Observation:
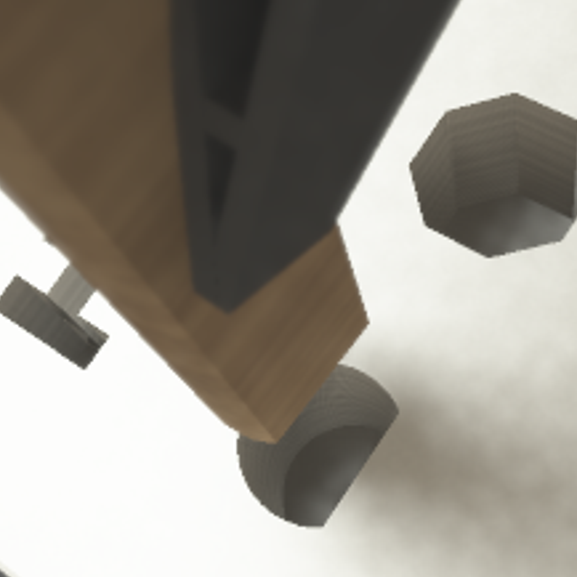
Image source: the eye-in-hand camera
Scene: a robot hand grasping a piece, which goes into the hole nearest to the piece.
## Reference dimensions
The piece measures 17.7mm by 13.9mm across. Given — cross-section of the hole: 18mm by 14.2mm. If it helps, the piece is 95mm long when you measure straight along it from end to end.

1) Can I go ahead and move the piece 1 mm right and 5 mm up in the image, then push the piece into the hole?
Not yet. That move goes the wrong way. Tilt the piece's rear end 3° up in the image, pivoting on its bottom. Twist it 4° counterclockwise, as seen from its rear end. Move the piece 1 mm right and 5 mm down in the image. Then slide it straight in.

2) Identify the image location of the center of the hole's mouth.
(319, 443)

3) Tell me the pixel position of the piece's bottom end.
(282, 352)

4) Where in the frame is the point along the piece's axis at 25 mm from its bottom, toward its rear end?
(230, 264)

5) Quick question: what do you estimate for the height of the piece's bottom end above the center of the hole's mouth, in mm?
15

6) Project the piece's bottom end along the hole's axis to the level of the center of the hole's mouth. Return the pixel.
(308, 397)
